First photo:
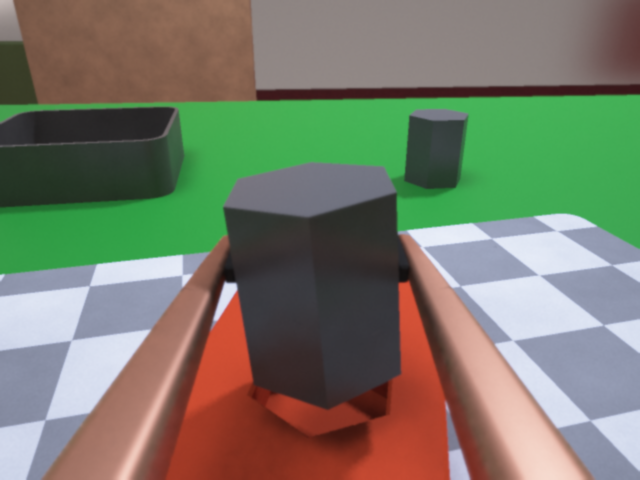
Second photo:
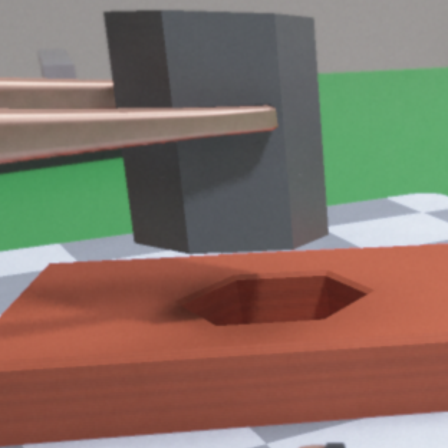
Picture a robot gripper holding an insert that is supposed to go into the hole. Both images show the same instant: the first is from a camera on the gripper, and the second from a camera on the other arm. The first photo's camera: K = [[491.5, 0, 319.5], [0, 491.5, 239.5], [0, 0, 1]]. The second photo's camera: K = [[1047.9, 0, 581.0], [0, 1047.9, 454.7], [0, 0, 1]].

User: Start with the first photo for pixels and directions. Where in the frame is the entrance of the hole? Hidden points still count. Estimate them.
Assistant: [323, 376]
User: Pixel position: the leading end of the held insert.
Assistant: [326, 353]
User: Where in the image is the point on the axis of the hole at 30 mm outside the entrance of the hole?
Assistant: [324, 282]
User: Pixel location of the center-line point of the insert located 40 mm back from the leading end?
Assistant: [311, 201]
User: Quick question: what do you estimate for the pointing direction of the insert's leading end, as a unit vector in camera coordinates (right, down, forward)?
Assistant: [0.09, 0.92, 0.39]
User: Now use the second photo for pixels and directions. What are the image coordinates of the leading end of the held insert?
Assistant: [234, 238]
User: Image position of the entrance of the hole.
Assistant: [276, 295]
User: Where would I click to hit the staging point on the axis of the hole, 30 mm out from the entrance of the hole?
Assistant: [257, 156]
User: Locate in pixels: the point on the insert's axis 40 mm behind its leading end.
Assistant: [214, 35]
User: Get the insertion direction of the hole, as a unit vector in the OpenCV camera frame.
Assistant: [0.00, 0.90, 0.44]
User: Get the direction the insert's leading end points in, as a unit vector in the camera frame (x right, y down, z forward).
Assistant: [-0.02, 0.94, 0.35]
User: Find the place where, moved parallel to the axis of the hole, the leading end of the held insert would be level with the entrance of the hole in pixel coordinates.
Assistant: [243, 300]
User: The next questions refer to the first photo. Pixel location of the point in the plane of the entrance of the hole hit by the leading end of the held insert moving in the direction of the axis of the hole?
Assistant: [326, 394]
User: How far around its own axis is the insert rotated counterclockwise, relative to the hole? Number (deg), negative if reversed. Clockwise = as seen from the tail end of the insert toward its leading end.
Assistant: 11
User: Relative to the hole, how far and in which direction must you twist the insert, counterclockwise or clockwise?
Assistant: Twist it 11° clockwise.
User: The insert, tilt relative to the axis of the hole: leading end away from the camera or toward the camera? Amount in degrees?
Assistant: Toward, 3°
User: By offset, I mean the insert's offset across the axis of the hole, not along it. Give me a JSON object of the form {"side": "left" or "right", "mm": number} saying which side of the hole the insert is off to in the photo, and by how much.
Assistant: {"side": "right", "mm": 1}
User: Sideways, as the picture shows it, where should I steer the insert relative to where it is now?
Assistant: Further left
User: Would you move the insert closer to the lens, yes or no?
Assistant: No
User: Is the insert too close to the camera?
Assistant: Yes.
